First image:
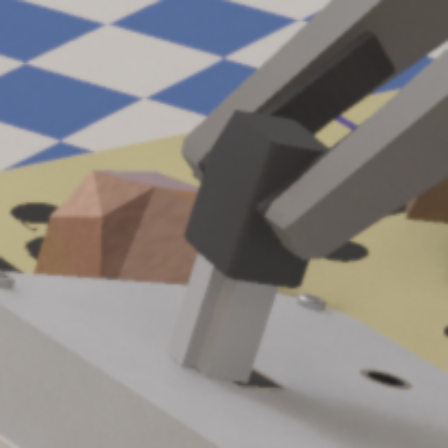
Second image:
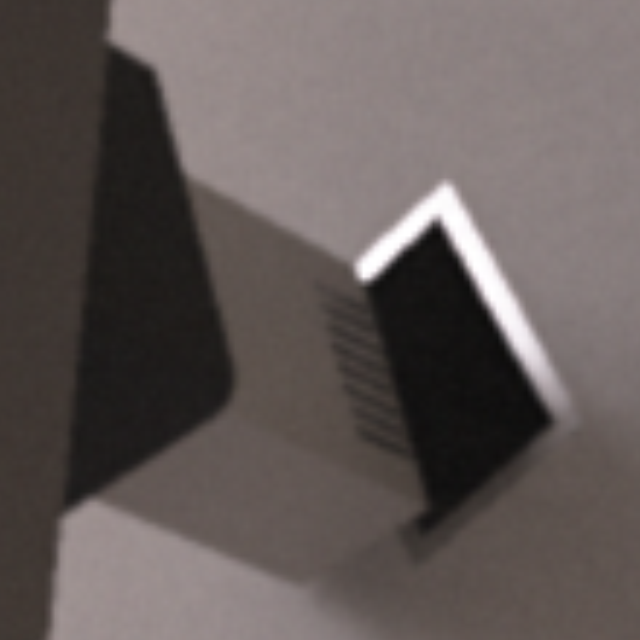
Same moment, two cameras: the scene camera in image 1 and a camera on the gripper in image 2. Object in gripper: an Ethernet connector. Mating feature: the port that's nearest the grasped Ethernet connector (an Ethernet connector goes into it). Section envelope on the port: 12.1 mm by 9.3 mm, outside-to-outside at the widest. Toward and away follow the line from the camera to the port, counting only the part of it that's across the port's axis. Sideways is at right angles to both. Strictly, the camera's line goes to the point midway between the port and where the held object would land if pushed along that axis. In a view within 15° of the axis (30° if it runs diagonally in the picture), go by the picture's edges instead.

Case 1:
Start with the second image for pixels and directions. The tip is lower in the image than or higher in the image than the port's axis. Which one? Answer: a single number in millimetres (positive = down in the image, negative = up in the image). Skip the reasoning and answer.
3.8

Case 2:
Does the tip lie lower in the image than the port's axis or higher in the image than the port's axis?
Lower

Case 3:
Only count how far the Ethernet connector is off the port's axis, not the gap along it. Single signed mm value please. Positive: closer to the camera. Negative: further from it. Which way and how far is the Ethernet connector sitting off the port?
-3.0

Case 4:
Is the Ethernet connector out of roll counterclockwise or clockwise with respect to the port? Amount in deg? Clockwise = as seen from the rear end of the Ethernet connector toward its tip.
11° clockwise

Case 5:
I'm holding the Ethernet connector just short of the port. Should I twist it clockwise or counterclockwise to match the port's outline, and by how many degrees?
Counterclockwise, 11 degrees.

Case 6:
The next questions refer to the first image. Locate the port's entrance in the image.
(238, 371)

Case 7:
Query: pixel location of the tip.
(208, 364)

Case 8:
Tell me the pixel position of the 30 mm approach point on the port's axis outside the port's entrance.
(299, 167)

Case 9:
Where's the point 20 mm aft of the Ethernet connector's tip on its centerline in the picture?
(251, 230)

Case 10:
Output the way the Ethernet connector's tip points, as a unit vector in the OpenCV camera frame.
[-0.32, 0.93, 0.21]

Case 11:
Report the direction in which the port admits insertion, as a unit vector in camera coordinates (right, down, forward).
[-0.30, 0.94, 0.18]

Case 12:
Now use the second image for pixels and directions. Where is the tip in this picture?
(332, 428)

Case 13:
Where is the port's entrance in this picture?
(432, 372)

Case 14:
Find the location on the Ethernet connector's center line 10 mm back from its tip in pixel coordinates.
(172, 350)

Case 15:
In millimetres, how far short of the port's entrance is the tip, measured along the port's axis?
0.4 mm

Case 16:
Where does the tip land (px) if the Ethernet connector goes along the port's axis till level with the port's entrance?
(338, 431)

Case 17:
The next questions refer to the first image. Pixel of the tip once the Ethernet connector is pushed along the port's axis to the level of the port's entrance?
(207, 367)

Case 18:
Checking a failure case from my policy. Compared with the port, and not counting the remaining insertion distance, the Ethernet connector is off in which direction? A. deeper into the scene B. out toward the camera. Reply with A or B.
B
